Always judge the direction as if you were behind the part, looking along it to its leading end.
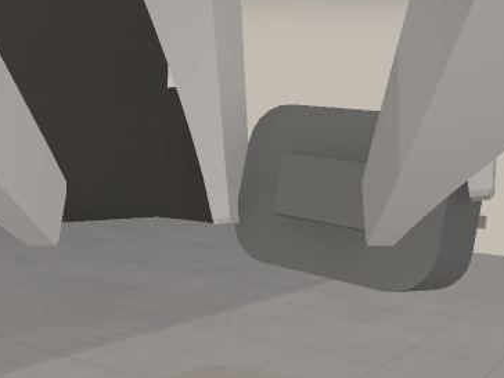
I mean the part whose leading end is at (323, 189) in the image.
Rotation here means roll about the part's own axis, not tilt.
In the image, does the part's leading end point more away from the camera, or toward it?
Toward
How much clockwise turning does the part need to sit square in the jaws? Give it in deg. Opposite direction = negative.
16
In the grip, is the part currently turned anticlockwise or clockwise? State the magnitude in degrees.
16 deg anticlockwise
